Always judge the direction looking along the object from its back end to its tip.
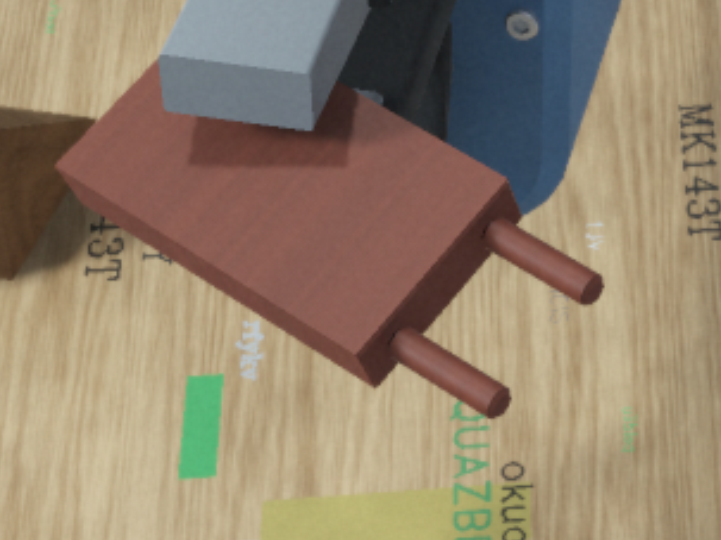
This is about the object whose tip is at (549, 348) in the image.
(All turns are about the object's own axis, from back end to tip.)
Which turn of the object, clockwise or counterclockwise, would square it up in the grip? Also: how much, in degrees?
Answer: 23.7 degrees counterclockwise
